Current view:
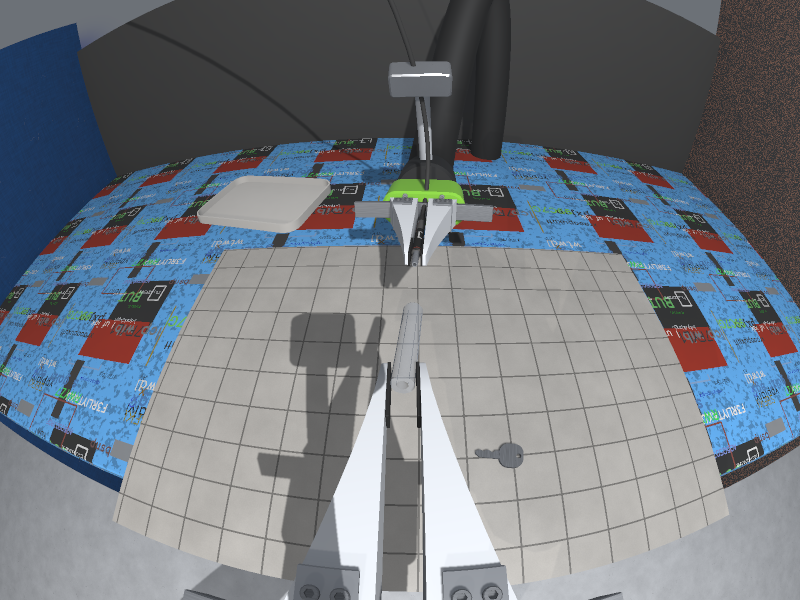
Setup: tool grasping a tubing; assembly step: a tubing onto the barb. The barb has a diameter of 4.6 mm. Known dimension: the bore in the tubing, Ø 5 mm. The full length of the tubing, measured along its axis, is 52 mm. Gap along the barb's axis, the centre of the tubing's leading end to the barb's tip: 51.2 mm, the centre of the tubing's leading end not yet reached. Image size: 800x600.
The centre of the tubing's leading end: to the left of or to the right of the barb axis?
right
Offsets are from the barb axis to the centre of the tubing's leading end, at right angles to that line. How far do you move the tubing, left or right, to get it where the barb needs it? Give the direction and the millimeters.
3.0 mm left
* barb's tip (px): [414, 264]
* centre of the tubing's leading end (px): [413, 310]
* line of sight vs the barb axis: 28 degrees
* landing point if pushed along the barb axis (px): [419, 264]
